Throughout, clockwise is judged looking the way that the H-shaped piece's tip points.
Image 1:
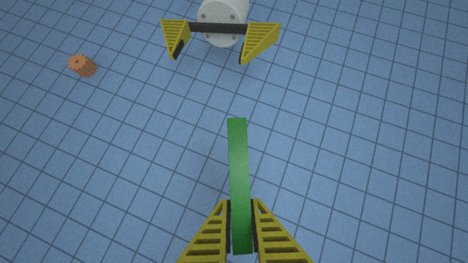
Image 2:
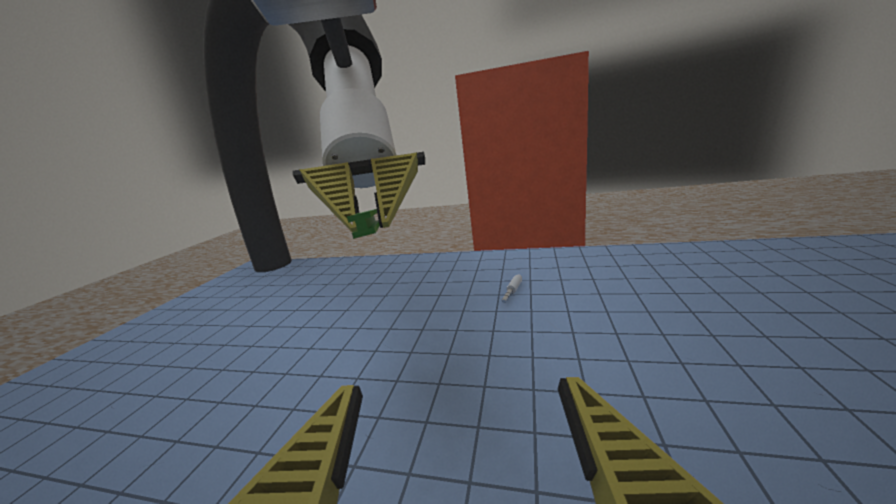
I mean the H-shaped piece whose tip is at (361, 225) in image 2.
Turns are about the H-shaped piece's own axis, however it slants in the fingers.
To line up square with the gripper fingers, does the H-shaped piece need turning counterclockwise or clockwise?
Counterclockwise
